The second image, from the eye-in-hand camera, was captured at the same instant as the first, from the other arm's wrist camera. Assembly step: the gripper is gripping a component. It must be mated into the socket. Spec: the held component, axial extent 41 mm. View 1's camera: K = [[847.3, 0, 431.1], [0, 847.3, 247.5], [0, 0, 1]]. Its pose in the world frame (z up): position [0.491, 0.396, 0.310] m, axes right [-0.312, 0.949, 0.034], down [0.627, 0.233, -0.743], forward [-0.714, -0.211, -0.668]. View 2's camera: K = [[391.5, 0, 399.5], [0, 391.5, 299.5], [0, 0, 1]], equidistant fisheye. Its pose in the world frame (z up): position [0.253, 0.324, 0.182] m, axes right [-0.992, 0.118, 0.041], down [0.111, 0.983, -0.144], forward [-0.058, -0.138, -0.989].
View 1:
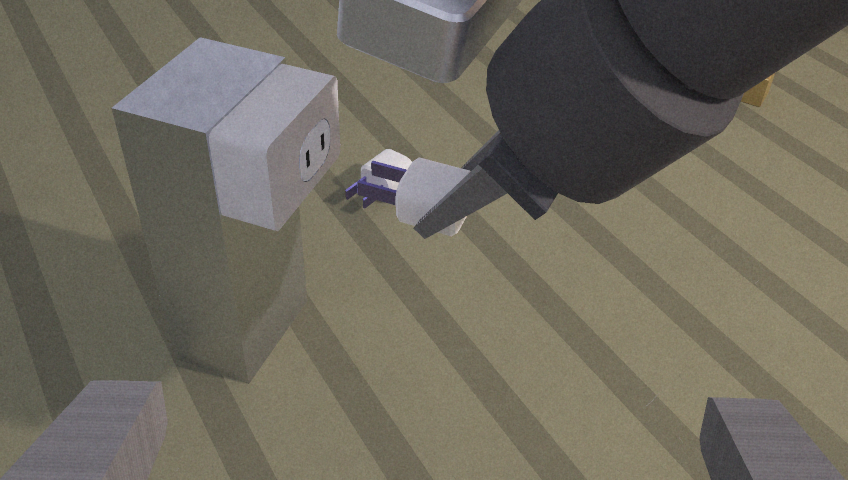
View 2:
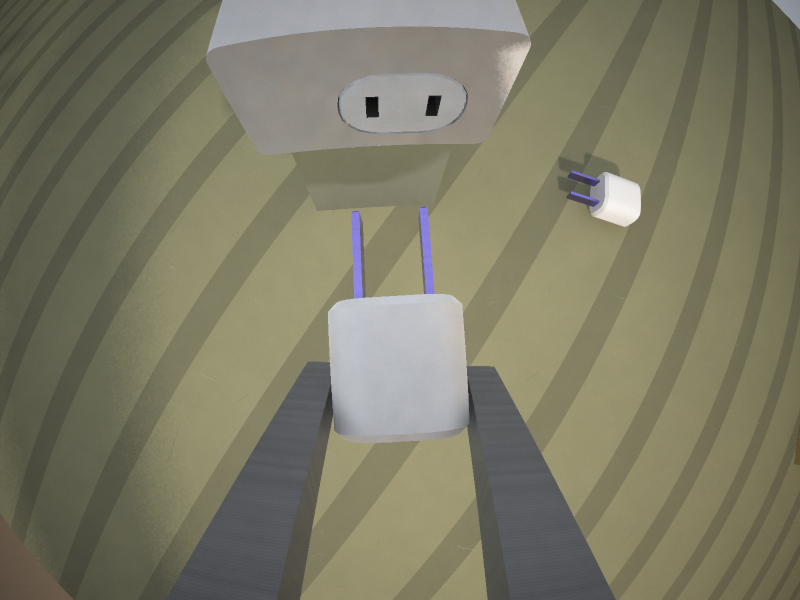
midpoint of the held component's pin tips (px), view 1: (364, 177)
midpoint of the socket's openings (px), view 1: (315, 150)
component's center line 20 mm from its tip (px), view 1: (412, 190)
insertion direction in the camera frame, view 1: [-0.93, -0.26, 0.25]
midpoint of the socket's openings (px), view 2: (402, 106)
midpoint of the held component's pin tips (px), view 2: (389, 213)
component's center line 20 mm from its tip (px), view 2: (395, 316)
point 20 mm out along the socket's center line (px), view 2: (410, 191)
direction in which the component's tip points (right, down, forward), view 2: [-0.06, -0.99, 0.14]
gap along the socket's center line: 23.0 mm
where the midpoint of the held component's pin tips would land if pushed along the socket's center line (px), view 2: (383, 116)
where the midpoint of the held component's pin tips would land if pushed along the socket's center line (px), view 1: (311, 163)
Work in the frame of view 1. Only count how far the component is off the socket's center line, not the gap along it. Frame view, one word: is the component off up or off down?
down
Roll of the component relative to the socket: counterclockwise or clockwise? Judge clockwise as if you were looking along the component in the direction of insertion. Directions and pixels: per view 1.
counterclockwise
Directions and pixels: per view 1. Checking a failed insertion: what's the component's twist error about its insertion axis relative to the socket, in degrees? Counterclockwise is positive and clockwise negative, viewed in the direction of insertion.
3°
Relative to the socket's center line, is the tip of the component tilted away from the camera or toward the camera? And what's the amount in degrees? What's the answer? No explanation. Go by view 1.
0 degrees
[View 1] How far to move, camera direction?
0.8 mm away from the camera.
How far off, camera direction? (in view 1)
0.8 mm too close to the camera.
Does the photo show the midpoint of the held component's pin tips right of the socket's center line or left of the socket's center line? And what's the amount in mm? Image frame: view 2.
4.2 mm left
